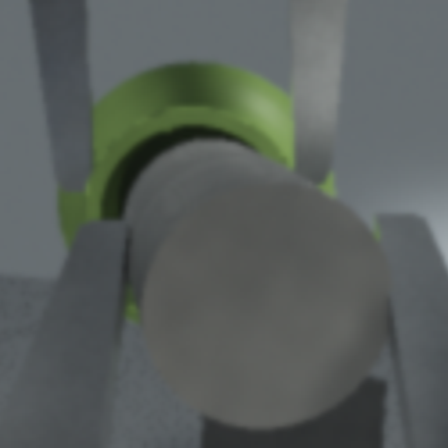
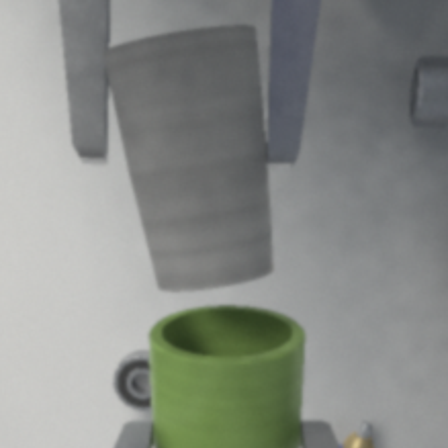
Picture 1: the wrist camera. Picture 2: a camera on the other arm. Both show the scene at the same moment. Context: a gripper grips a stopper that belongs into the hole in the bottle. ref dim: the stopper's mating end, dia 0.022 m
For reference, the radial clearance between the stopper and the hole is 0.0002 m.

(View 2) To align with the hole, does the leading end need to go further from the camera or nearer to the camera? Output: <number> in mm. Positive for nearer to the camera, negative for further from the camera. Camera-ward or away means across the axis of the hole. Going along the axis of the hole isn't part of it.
0
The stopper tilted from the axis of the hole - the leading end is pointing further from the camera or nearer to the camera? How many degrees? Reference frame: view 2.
9 degrees nearer
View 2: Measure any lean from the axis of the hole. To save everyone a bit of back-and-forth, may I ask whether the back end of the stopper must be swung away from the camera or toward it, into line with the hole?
Toward
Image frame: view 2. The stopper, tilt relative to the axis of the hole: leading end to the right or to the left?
right
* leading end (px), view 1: (208, 223)
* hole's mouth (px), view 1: (193, 217)
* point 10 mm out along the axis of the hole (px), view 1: (192, 223)
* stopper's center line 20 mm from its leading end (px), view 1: (239, 266)
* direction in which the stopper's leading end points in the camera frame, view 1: [-0.15, -0.26, 0.95]
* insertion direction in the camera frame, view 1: [0.00, -0.11, 0.99]
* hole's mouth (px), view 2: (227, 331)
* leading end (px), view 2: (215, 278)
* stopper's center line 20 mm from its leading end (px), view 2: (196, 151)
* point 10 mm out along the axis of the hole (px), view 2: (227, 273)
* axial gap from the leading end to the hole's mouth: 9 mm
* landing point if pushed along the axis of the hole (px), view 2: (216, 330)
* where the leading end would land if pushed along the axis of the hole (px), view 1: (208, 218)
